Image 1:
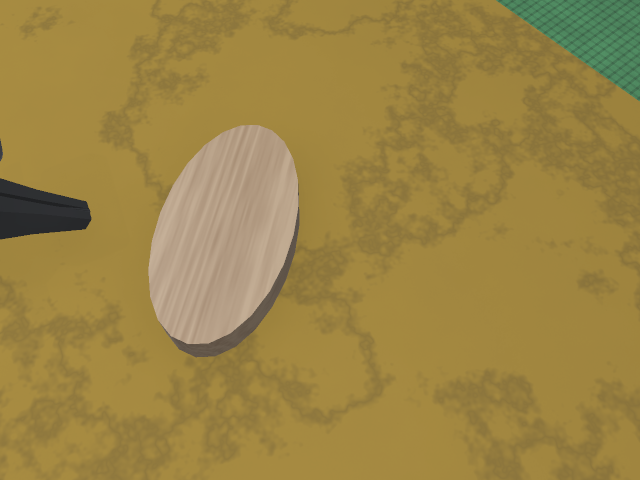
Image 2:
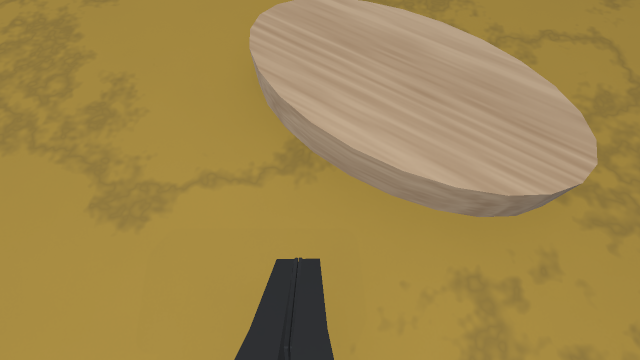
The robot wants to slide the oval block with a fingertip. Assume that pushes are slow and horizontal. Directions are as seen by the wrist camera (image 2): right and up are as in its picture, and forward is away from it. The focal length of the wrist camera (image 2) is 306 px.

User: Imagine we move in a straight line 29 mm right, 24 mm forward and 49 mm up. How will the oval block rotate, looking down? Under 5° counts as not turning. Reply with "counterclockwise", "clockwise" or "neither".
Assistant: neither
